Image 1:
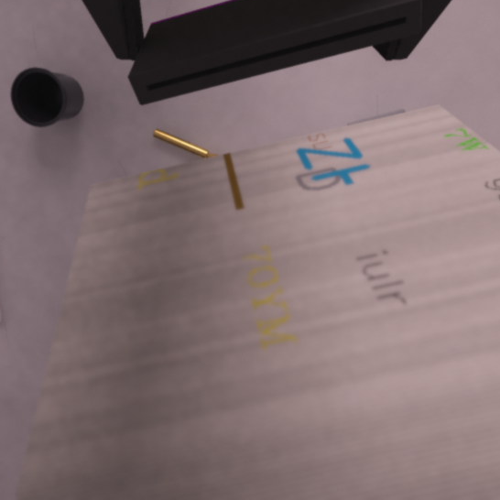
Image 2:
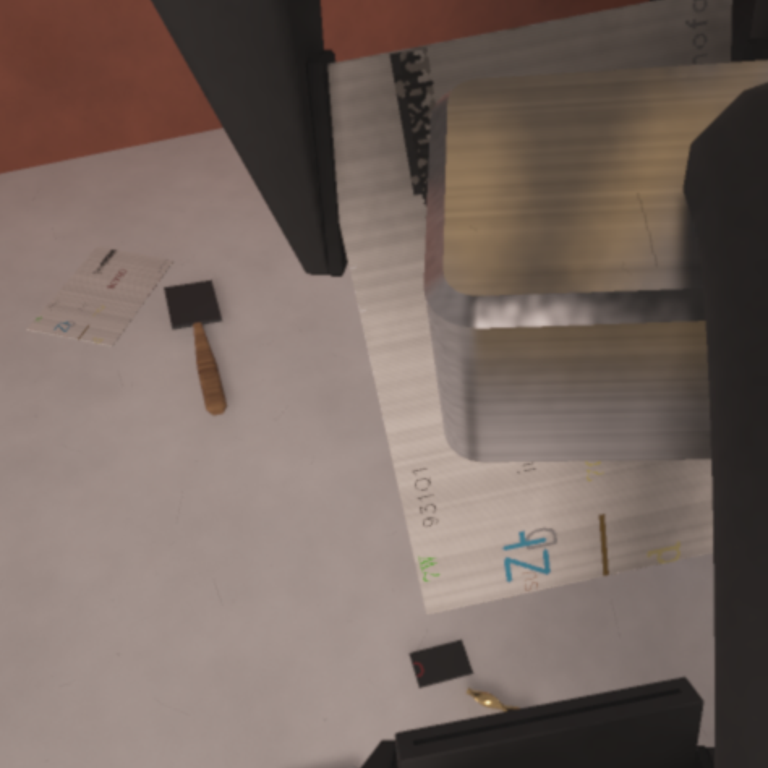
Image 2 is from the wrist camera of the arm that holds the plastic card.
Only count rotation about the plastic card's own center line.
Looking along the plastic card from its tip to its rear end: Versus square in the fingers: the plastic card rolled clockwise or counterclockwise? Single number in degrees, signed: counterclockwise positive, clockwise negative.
-9
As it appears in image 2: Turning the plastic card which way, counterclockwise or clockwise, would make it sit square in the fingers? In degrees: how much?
9° clockwise
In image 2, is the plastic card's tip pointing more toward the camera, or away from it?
away
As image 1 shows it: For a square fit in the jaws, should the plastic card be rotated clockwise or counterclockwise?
clockwise
